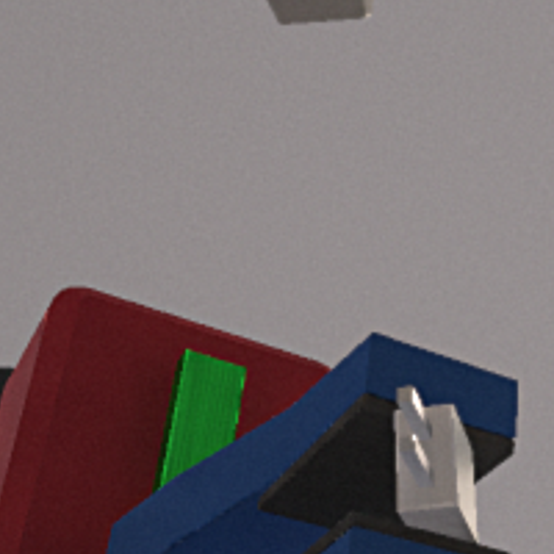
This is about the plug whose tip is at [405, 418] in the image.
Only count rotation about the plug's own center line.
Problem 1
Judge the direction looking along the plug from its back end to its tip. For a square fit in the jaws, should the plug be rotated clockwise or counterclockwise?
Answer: Counterclockwise
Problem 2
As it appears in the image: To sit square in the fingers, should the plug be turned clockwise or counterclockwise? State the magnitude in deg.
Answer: 5 degrees clockwise
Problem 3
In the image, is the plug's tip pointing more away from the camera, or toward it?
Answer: Toward
